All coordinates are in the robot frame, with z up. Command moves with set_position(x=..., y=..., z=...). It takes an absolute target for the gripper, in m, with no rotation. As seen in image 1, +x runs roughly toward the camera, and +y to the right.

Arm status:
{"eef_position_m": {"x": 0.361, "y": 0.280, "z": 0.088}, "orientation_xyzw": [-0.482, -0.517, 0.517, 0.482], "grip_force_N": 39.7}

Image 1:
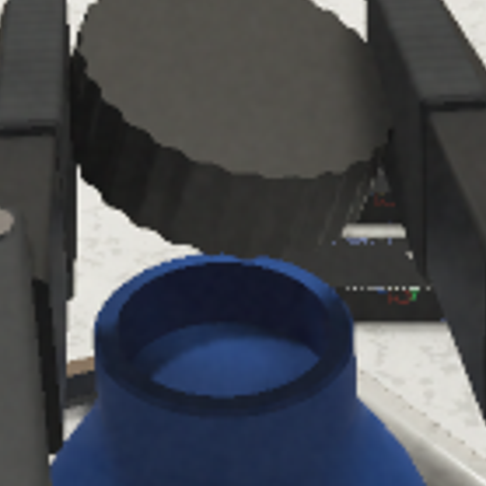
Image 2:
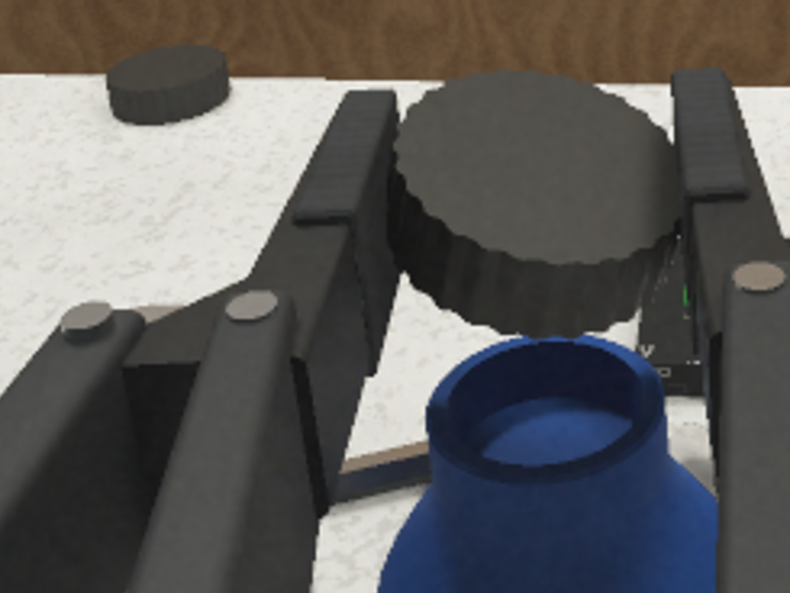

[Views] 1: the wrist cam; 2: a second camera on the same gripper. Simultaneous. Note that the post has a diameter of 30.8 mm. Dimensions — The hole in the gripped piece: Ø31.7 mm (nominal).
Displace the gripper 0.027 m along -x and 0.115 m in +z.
set_position(x=0.334, y=0.280, z=0.203)
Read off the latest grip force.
39.7 N
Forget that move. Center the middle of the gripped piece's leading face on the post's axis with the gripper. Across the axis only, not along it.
set_position(x=0.360, y=0.280, z=0.088)
